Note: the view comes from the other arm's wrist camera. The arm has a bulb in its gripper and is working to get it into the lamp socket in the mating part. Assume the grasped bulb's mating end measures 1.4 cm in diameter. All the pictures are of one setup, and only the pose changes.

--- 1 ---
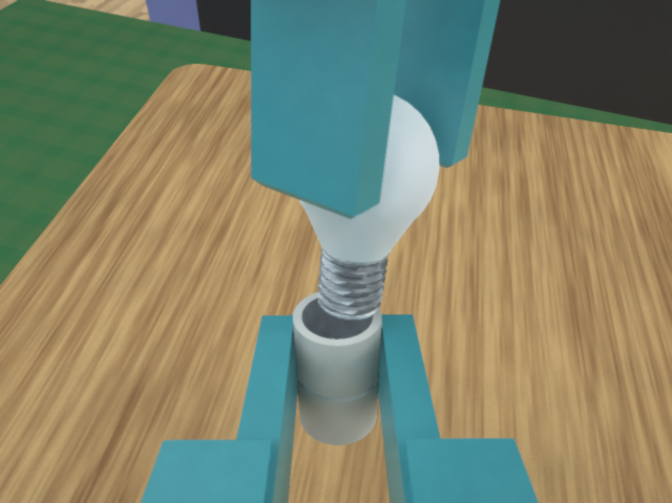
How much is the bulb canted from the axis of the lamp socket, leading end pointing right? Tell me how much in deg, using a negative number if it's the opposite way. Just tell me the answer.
-4.9

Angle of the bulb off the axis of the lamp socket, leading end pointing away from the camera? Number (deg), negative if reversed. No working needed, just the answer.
-3.4

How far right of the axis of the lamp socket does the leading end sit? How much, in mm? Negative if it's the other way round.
2.5

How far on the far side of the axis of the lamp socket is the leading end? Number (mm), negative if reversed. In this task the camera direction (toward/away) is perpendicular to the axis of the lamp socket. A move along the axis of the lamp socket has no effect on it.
2.2

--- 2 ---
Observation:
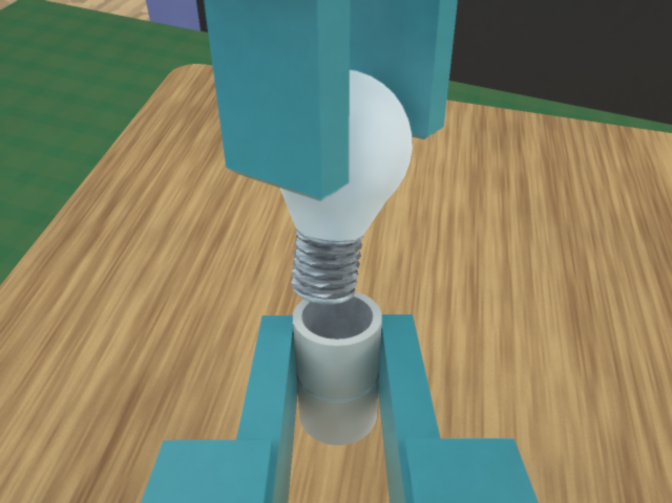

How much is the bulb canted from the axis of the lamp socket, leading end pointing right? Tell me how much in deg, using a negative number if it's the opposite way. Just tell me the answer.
-6.6

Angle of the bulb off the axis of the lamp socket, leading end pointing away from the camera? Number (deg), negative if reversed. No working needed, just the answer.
-9.7

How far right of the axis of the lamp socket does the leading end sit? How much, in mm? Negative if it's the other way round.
-2.9

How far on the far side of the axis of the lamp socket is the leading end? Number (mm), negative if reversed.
2.6

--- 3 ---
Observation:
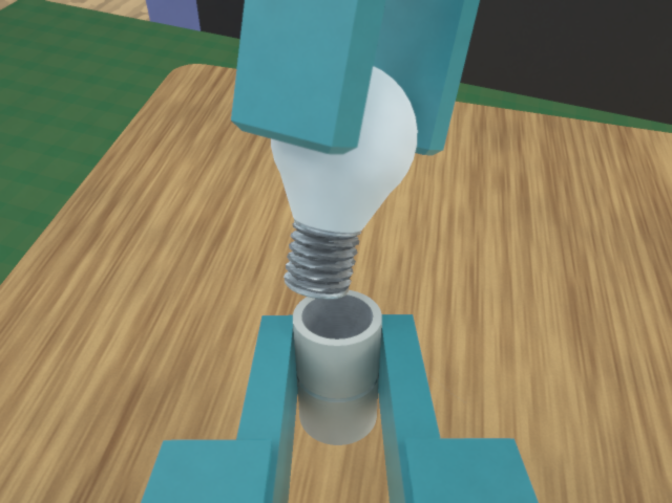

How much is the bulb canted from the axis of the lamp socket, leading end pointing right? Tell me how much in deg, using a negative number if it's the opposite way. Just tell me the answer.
-11.1

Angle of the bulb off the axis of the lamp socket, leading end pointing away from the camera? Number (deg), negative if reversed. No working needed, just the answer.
-14.4

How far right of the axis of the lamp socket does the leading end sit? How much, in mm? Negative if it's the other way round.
-4.3

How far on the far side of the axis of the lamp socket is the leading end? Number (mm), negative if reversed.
0.6

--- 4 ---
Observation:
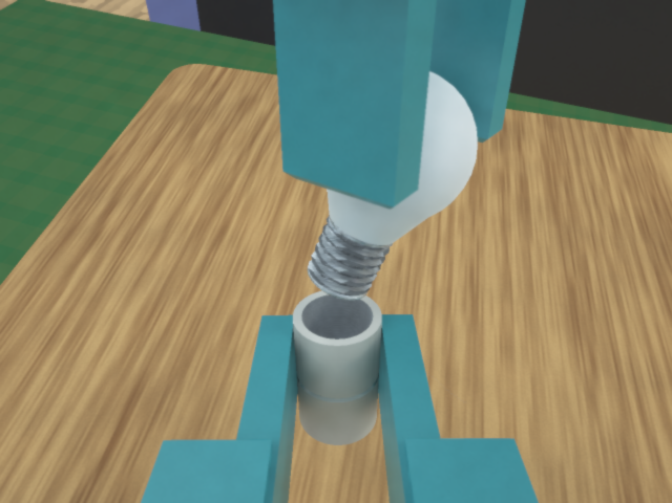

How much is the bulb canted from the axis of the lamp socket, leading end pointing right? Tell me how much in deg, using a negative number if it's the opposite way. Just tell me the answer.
-21.2

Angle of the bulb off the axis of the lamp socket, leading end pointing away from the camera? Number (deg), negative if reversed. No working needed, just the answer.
-1.4

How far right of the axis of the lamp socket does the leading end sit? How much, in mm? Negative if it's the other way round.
0.1

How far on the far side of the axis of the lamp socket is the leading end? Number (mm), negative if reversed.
1.8

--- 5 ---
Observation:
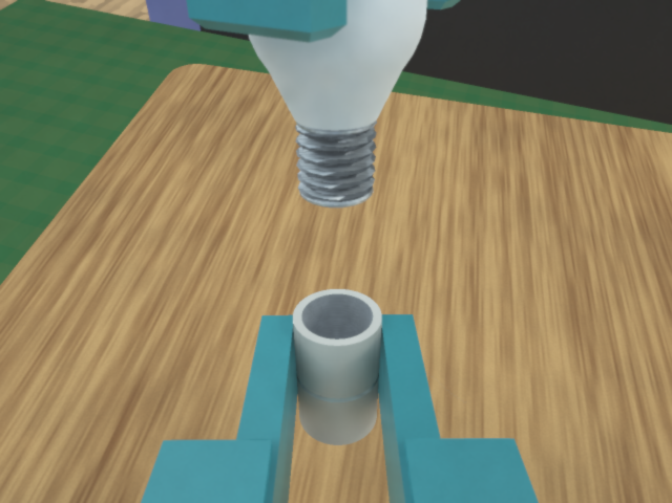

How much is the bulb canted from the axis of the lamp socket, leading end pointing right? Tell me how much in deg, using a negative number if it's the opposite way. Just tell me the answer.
0.0

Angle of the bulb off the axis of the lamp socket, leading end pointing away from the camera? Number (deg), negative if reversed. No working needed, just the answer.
0.0

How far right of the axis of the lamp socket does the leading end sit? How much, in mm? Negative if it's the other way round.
0.0

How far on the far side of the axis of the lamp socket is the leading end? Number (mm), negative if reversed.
0.0

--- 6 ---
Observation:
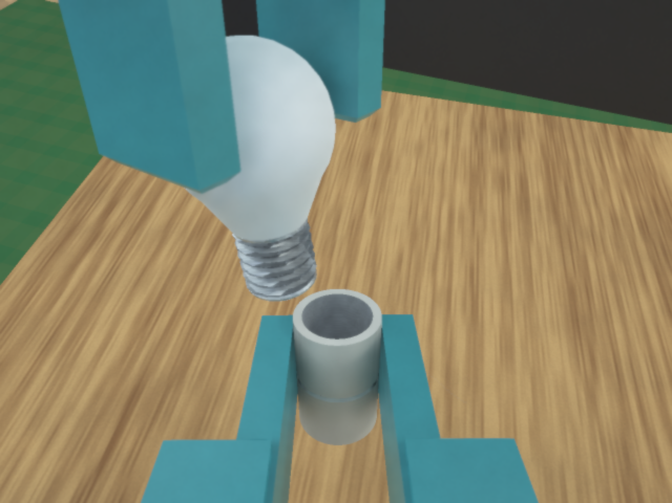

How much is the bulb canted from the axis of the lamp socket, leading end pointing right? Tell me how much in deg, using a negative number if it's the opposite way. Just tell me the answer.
6.3

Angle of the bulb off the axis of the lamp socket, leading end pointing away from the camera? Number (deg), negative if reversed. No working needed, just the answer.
3.1

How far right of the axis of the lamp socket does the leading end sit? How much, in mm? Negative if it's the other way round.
-10.7

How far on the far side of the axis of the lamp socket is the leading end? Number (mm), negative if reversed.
-3.8

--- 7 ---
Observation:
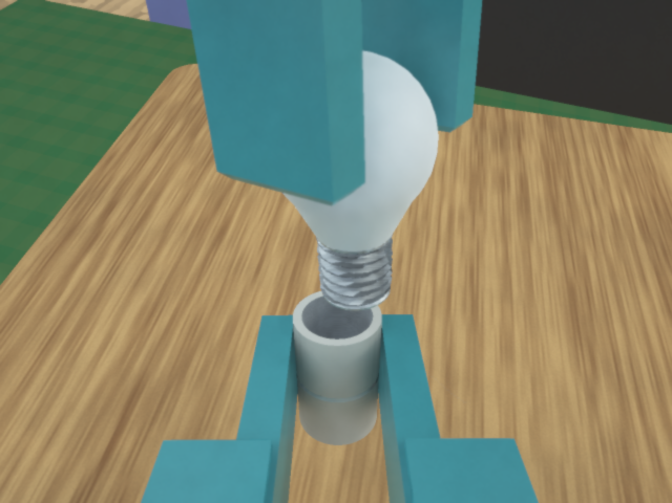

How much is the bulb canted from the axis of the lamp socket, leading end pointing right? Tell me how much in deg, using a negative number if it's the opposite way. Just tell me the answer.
2.3

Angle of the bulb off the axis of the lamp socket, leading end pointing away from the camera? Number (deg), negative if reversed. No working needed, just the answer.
3.6

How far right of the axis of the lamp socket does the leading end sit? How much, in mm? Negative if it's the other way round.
3.8

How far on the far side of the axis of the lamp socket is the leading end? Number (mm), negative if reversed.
-4.3

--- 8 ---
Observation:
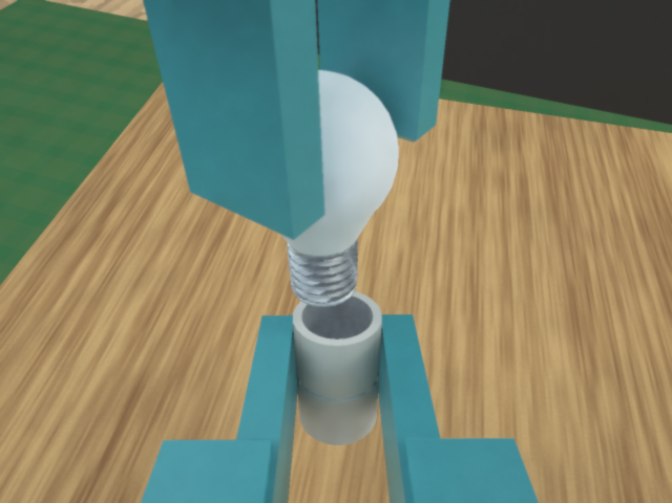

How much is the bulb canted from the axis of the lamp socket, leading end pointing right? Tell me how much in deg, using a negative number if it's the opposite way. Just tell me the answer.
1.1

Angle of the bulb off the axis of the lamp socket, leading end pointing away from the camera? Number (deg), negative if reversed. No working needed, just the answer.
8.2

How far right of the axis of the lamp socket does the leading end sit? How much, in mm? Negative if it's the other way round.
-2.6

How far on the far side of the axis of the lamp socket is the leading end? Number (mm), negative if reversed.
1.9
